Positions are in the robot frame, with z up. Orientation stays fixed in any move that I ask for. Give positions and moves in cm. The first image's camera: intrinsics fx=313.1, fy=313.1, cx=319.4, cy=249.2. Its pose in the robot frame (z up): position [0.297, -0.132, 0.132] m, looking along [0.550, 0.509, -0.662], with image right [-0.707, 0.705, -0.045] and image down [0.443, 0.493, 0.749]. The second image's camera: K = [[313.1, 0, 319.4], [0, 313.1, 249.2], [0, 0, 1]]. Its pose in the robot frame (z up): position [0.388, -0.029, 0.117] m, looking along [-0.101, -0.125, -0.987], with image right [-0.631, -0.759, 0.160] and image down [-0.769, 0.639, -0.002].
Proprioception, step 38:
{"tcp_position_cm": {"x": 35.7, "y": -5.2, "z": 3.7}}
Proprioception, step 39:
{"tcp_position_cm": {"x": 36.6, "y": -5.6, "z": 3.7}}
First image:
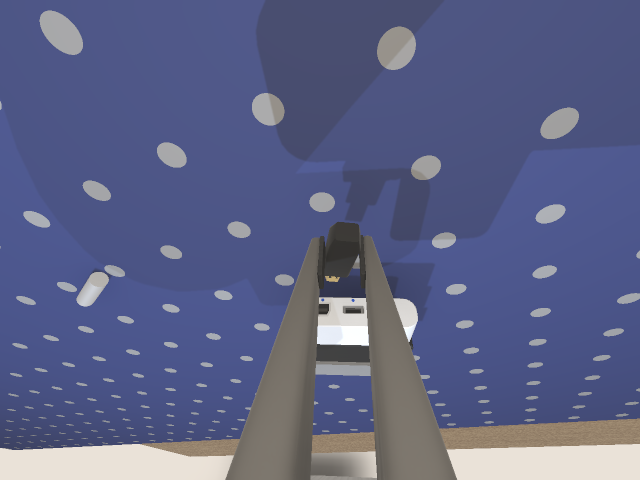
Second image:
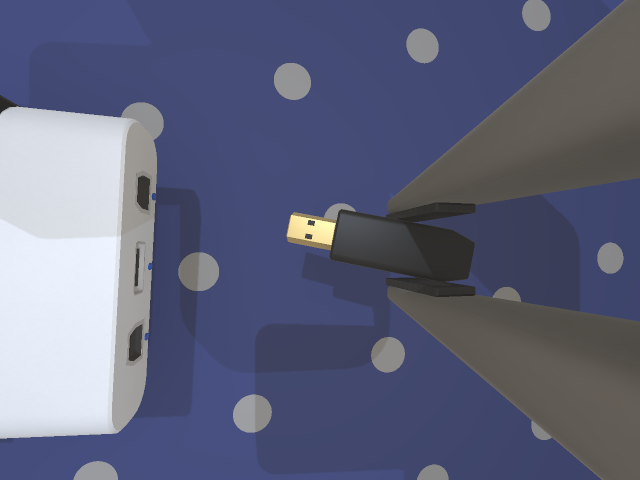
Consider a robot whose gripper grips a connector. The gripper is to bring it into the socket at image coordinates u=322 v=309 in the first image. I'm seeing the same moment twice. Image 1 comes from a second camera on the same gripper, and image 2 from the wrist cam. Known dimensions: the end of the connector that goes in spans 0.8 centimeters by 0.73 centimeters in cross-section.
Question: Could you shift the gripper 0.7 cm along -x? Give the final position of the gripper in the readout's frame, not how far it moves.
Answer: {"x": 35.9, "y": -5.6, "z": 3.7}
